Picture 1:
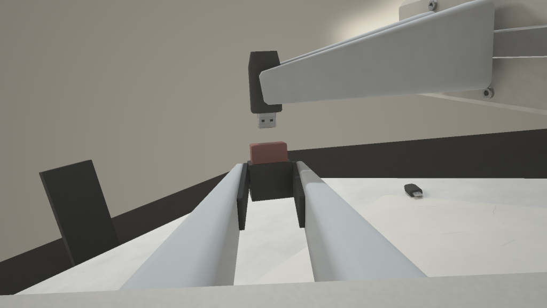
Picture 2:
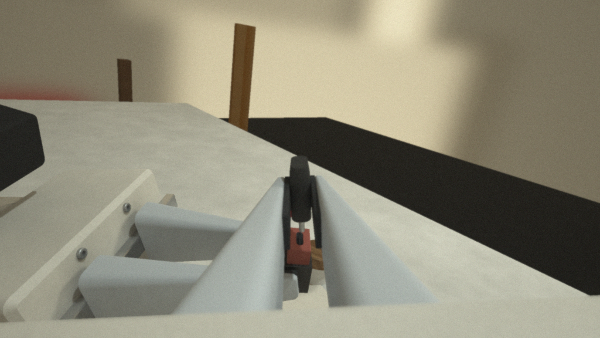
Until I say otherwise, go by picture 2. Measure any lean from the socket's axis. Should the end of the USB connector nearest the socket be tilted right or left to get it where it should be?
left
